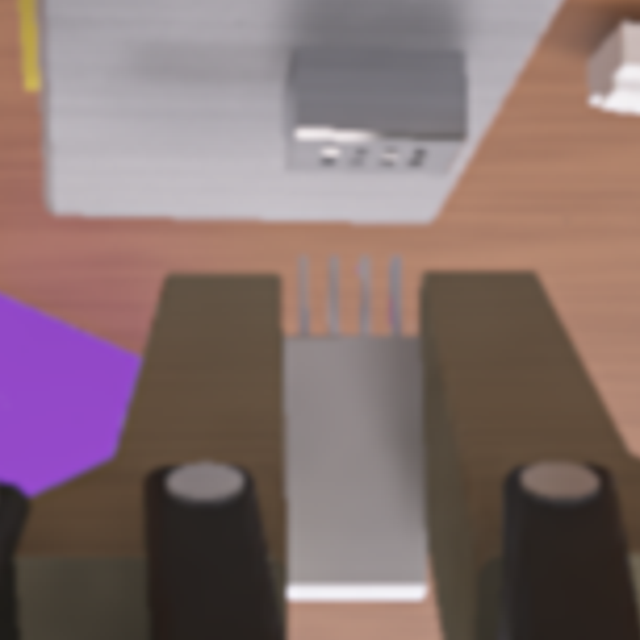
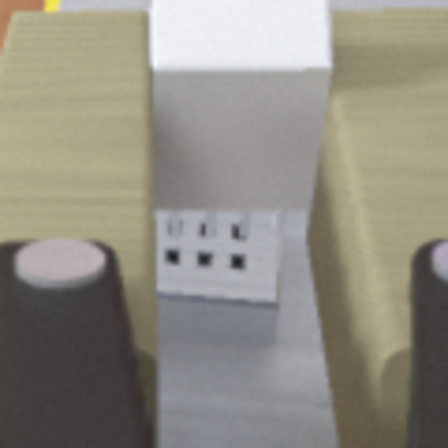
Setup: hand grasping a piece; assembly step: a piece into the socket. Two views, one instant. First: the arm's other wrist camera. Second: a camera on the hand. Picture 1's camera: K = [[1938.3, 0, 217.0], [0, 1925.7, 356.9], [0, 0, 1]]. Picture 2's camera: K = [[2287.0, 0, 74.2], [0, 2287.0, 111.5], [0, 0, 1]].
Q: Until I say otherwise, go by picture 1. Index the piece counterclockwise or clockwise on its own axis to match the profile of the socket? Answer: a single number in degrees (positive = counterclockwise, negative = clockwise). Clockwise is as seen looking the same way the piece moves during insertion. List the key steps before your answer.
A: Across its tip, its midline runs from (298, 262) to (399, 261)
Matched to the socket, that would run from (298, 260) to (398, 262)
So it's rolled about 6° counterclockwise
So: -6

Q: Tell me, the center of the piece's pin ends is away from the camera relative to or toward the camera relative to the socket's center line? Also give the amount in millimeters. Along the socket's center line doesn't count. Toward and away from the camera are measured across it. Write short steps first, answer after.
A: Picture 1: tip at (348, 261), socket at (374, 157)
Picture 2: tip at (226, 217), socket at (190, 242)
Let g be the gap along the axis, d the offset away from picture 1's camera, and s the offset to the right in picture 1
s ≈ -2.3 mm
In picture 1 it looks 8.7 mm out along the axis: 0.94 g + 0.34 d = 8.7
In picture 2 it looks 2.0 mm out along the axis: 0.43 g + 0.9 d - 0.1 s = 2.0
Solving: g = 10.3 mm, d = -3.0 mm
So: 3.0 mm toward

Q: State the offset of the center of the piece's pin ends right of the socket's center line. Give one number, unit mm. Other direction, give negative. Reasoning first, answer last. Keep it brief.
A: Tip at (348, 261), socket at (374, 157)
Gap along the axis ≈ 10.3 mm
Pushed straight in, it lands at (346, 146)
Its miss has a component of 27.1 px left
Scale that way ≈ 11.77 px/mm
Offset = 27.1 / 11.77 = 2.3 mm
So: -2.3
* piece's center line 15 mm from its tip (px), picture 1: (351, 437)
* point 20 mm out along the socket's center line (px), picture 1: (378, 382)
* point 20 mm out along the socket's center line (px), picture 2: (195, 122)
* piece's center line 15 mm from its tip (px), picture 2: (234, 121)
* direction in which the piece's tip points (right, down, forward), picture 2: [0.02, 0.48, 0.88]
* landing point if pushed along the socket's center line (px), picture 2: (222, 275)
